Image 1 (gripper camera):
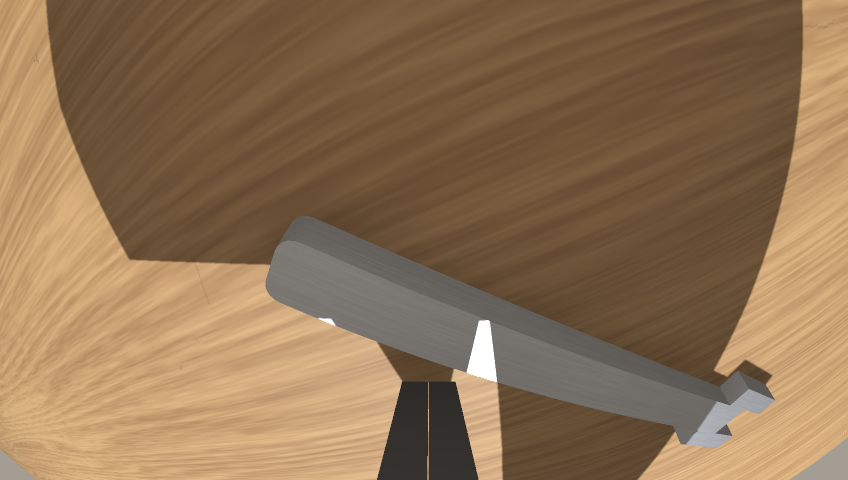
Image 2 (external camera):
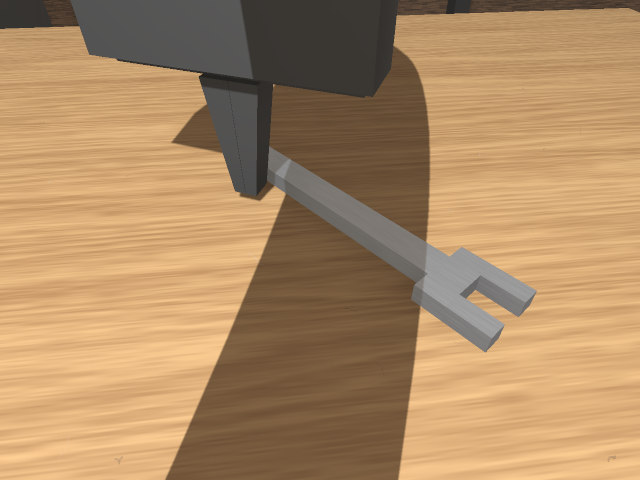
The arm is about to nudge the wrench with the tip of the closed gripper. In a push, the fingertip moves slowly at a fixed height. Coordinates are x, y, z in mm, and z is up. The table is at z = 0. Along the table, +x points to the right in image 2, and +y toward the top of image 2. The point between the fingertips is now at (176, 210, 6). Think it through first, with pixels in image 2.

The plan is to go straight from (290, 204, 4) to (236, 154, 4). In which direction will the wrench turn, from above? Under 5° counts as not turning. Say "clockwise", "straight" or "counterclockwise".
Center of mass: (356, 220)
Path: (445, 197) to (358, 256)
Looking along the push, its line passes 20 mm left of the center of mass.
Pushing on the left turns it clockwise.
Answer: clockwise
